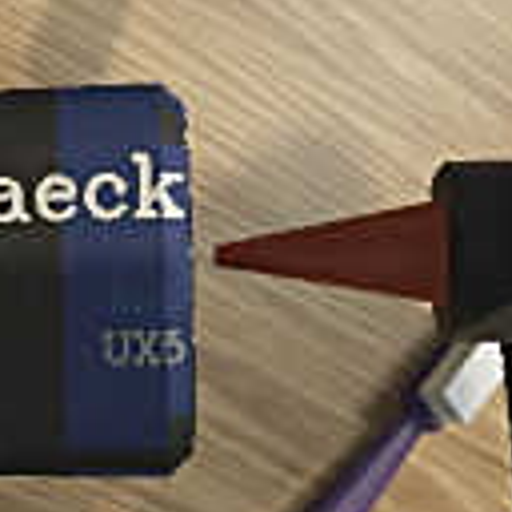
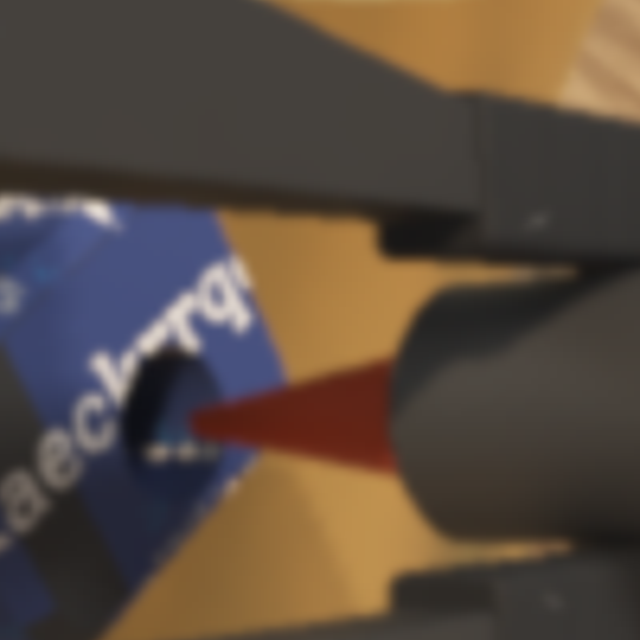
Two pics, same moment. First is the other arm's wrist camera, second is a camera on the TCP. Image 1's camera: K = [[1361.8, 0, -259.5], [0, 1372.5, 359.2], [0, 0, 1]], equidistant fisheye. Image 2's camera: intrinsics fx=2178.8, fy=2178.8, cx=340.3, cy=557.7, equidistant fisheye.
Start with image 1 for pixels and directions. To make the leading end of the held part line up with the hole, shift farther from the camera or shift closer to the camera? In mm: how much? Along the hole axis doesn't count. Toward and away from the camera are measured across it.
0 mm
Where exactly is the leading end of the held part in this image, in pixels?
(214, 255)
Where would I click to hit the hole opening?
(192, 256)
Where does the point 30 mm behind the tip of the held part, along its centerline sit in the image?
(477, 251)
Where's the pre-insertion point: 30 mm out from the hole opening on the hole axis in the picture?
(455, 251)
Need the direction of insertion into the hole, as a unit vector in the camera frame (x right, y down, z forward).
[-0.94, 0.01, 0.34]
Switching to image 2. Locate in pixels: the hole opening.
(174, 424)
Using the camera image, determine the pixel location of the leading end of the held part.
(197, 423)
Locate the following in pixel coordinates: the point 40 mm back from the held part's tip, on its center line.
(619, 408)
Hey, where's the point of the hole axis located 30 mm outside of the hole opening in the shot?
(475, 413)
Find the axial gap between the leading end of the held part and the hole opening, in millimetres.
2 mm
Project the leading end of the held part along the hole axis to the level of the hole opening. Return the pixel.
(174, 424)
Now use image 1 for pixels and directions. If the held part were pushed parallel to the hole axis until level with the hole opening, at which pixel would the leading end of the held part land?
(192, 256)
